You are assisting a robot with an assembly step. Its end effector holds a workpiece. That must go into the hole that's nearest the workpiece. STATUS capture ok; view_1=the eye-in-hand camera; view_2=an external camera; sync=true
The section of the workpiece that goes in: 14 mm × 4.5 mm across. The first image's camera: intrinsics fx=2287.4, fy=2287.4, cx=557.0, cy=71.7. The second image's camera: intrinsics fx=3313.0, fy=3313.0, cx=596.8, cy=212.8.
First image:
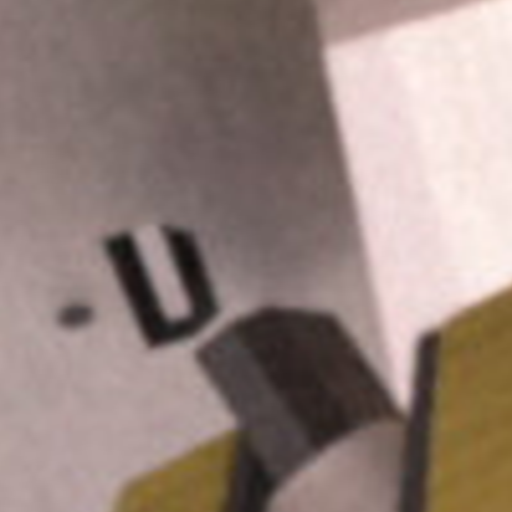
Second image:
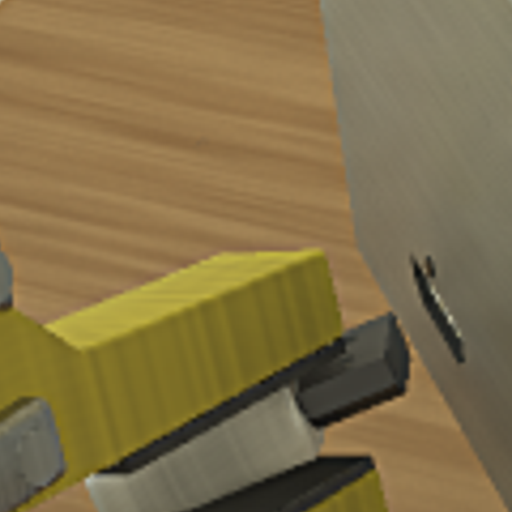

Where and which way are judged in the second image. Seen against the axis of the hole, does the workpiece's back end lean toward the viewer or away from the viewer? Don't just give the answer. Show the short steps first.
If it were straight, the workpiece would be seen about 80° from end-on
It's seen about 99° from end-on
Its back end leans 99 - 80 = 19° away from the viewer, so its leading end points toward the viewer
Answer: Away
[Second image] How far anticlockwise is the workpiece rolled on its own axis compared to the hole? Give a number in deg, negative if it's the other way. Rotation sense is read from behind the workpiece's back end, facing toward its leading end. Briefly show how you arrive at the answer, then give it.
Across its leading end, its midline runs from (389, 332) to (410, 376)
Matched to the hole, that would run from (390, 337) to (410, 371)
So it's rolled about 22° anticlockwise
Answer: +22
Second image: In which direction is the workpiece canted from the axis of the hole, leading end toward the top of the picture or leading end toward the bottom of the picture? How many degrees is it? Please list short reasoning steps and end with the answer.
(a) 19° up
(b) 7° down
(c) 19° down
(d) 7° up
Leading end at (400, 354)
20 mm back along its center line: (198, 439)
If it were straight, that would be at (186, 416)
The difference has a component of 25.5 px toward the bottom of the picture
At about 11.15 px/mm, that's 25.5 / 11.15 = 2.3 mm
Its back end leans asin(2.3 / 20) = 7° that way, so its leading end points toward the top of the picture
Answer: d
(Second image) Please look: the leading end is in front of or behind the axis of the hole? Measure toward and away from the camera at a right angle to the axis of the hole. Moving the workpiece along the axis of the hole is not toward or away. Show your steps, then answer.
The second image: leading end at (400, 354), hole at (438, 313)
The first image: leading end at (270, 329), hole at (166, 285)
Let g be the gap along the axis, d the offset away from the second image's camera, and s the offset downward in the second image
s ≈ 2.5 mm
In the second image it looks 4.3 mm out along the axis: 0.98 g + 0.2 d = 4.3
In the first image it looks 4.8 mm across the axis (right is positive): 0.64 d + 0.77 s = 4.8
Solving: g = 3.5 mm, d = 4.5 mm
Answer: Behind
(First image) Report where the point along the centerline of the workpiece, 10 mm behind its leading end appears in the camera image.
(371, 476)
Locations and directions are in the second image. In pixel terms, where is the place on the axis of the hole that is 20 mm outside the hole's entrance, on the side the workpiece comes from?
(223, 376)
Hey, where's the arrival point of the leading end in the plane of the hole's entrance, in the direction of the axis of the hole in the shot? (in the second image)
(436, 343)
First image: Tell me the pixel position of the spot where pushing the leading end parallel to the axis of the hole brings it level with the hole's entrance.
(254, 276)
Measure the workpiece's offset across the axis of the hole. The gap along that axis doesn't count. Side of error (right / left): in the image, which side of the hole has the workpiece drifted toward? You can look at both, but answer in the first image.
Right
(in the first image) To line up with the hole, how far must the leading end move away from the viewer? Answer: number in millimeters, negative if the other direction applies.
-1.9
